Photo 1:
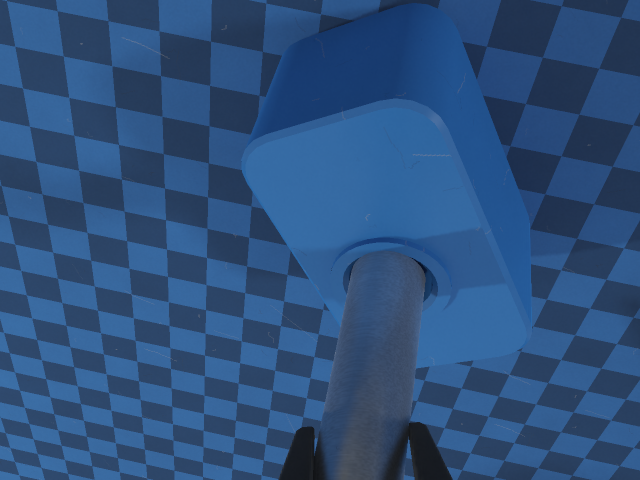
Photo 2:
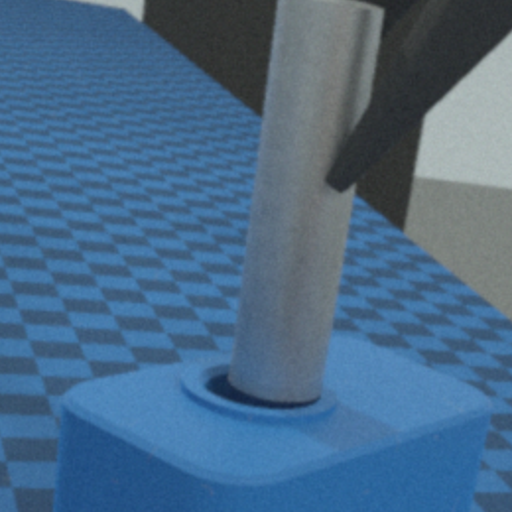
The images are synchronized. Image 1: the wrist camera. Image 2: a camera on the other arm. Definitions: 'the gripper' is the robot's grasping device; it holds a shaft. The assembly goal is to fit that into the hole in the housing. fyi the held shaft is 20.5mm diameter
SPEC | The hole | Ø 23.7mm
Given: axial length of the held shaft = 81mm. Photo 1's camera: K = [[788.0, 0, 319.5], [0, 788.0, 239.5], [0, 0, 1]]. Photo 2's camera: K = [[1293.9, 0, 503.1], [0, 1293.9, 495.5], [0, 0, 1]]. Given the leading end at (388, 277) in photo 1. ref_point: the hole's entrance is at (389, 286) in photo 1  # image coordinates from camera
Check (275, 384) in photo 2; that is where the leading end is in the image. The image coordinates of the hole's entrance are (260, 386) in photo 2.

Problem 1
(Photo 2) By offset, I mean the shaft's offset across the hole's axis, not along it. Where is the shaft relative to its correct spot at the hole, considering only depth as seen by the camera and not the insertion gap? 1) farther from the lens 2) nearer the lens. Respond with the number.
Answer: 1
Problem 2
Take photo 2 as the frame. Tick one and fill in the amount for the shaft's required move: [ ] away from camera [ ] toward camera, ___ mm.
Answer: Toward camera, 2.2 mm
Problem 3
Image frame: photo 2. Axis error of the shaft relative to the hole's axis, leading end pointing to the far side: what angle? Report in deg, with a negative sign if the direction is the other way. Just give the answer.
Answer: 0.0
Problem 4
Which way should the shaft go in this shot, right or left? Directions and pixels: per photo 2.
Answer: It should go left.
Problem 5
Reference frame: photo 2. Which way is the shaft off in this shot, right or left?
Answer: It's off to the right.
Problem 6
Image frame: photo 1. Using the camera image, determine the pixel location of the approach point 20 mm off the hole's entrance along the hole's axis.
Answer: (381, 342)
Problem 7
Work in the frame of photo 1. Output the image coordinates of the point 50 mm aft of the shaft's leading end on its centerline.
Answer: (364, 432)
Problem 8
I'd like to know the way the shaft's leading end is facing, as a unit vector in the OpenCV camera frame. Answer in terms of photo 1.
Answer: [0.17, -0.69, 0.70]
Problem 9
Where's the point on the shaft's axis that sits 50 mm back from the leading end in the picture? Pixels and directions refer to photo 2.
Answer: (308, 158)
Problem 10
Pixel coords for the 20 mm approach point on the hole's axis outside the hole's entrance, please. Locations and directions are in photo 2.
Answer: (272, 298)
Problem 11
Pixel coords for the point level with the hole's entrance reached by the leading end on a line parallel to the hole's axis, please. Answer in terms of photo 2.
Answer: (275, 384)
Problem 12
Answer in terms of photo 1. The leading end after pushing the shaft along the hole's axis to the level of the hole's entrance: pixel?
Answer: (388, 276)
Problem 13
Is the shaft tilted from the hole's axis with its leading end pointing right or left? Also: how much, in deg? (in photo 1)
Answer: 0.0°
